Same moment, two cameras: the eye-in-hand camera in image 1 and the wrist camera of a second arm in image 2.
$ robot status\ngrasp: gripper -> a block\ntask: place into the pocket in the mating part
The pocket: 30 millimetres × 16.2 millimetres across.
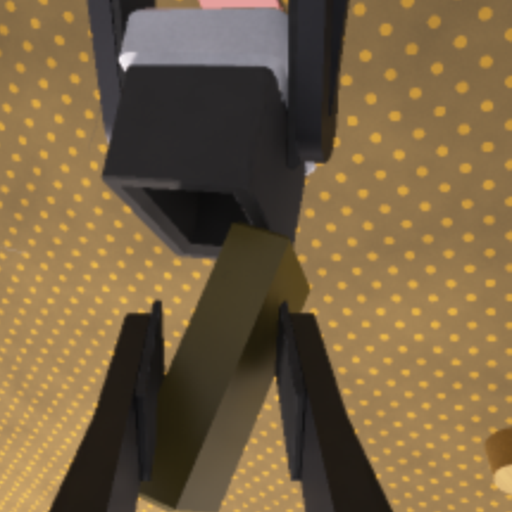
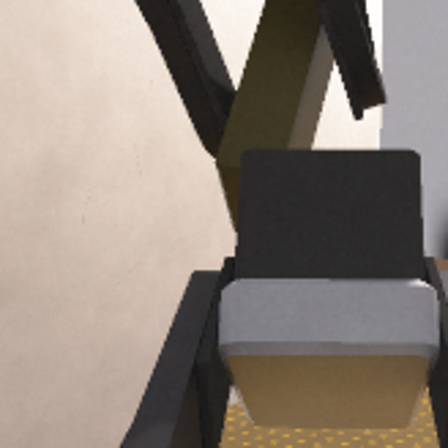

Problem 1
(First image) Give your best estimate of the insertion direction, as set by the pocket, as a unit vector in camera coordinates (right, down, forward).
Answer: [0.18, -0.97, 0.18]
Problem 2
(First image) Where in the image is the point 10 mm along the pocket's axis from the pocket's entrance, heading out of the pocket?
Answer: (195, 280)
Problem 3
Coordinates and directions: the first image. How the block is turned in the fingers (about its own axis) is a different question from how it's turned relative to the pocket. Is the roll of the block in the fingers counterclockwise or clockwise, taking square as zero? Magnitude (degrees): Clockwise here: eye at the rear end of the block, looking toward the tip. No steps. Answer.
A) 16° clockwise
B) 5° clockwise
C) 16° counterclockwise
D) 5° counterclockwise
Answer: C
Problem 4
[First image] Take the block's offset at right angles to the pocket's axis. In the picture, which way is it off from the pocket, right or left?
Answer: right
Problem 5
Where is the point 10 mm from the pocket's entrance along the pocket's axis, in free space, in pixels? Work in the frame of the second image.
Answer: (331, 161)
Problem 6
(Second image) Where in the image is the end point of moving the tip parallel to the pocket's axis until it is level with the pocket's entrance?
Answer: (252, 223)
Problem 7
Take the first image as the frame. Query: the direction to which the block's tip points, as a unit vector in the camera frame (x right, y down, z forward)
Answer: [0.39, -0.91, 0.15]
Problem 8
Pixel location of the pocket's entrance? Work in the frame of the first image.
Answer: (205, 227)
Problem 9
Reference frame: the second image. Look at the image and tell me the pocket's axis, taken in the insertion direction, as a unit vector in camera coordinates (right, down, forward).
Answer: [-0.01, 0.92, -0.38]
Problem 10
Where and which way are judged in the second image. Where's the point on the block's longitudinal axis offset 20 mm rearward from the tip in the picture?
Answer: (281, 108)
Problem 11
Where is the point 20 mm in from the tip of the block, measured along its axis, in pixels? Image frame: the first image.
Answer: (233, 355)
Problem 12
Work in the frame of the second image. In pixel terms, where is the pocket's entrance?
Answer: (331, 214)
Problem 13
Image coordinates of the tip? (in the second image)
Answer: (253, 208)
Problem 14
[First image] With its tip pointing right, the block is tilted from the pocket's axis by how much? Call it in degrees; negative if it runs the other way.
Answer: +12
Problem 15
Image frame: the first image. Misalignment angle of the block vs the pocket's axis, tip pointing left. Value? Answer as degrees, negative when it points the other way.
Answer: -12
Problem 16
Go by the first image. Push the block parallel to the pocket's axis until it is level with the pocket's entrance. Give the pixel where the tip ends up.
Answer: (279, 240)
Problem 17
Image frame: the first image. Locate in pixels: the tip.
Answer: (276, 254)
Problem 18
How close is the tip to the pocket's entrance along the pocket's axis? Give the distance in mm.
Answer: 2.7 mm
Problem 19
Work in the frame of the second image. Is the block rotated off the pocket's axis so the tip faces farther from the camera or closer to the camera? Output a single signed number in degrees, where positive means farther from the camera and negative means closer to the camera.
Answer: +3
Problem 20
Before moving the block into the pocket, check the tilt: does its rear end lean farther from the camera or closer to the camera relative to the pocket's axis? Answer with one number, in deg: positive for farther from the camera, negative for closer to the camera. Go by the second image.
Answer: -3
